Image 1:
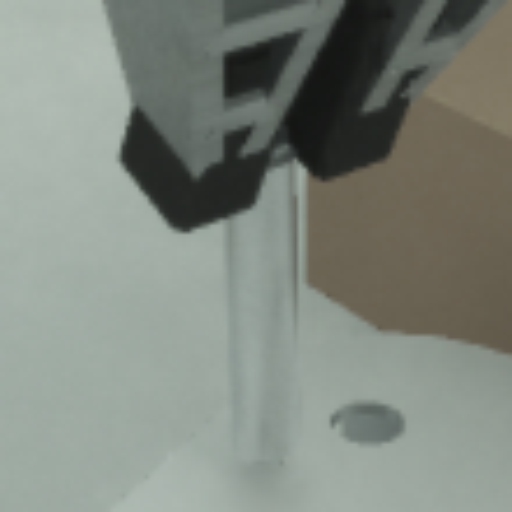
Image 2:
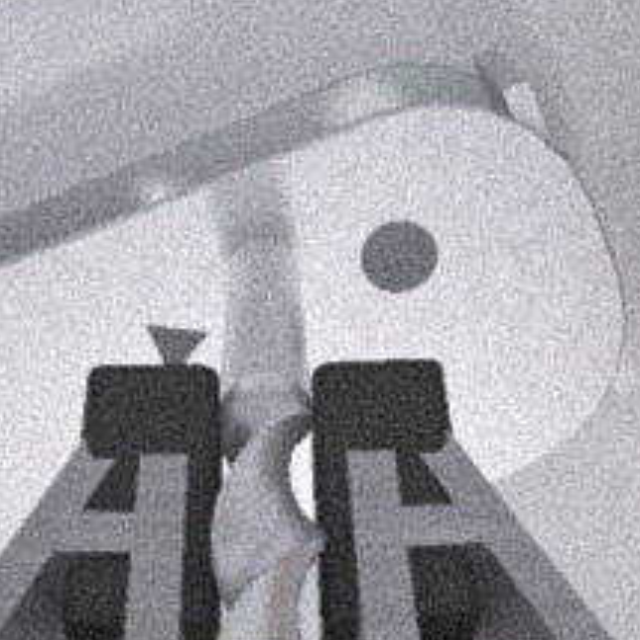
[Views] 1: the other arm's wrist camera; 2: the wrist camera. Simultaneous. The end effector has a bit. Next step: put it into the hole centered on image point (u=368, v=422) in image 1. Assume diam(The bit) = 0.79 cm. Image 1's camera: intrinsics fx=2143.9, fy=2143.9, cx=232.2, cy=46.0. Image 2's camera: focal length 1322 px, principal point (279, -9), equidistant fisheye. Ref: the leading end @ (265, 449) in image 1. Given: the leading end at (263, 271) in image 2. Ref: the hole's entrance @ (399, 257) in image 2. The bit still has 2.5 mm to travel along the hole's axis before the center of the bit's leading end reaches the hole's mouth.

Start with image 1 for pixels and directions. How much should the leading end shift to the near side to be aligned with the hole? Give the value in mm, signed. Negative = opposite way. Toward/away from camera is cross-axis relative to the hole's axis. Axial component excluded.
-9.8

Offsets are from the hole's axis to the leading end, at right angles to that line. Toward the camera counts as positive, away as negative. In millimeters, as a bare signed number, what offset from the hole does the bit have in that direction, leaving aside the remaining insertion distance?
9.8

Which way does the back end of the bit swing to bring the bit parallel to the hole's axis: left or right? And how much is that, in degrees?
right, 2°

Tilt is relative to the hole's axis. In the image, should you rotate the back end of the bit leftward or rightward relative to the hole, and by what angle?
Rightward, 2°
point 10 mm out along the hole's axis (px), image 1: (370, 348)
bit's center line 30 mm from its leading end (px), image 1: (259, 209)
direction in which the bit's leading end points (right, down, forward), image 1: [0.03, 0.92, 0.39]
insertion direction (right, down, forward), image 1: [0.00, 0.92, 0.40]
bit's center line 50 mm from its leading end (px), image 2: (267, 493)
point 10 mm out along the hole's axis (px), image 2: (410, 289)
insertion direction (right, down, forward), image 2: [-0.04, -0.15, 0.99]
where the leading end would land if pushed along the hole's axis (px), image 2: (262, 263)
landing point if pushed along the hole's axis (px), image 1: (265, 468)
